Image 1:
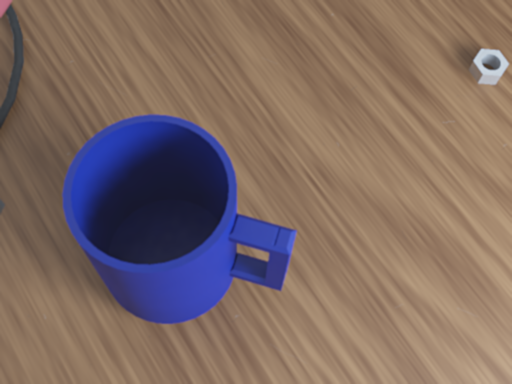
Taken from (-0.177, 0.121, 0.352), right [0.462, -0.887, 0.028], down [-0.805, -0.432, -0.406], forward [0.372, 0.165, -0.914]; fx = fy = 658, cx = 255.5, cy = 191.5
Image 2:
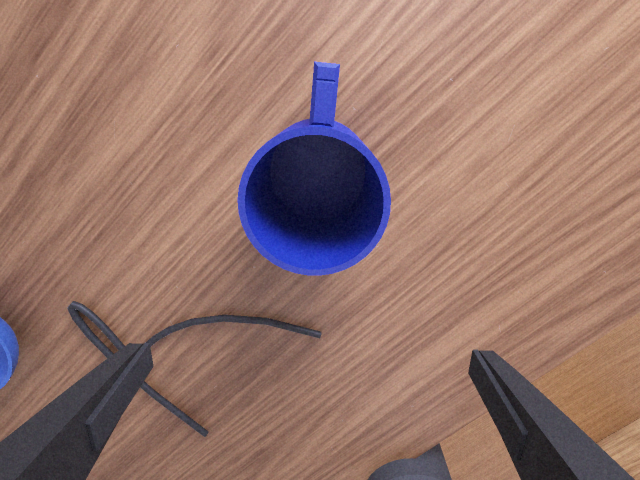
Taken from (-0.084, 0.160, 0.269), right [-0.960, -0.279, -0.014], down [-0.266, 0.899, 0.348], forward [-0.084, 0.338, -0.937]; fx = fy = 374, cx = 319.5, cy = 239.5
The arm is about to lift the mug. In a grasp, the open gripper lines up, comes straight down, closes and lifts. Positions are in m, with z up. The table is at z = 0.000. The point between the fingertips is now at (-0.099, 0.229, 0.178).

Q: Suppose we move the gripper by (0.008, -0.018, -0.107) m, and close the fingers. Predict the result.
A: It's held firmly, and lifts cleanly.

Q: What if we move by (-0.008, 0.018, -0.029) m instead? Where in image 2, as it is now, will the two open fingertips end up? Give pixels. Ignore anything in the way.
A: (199, 347) and (442, 352)

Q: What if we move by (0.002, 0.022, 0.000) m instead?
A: (138, 407) and (436, 414)
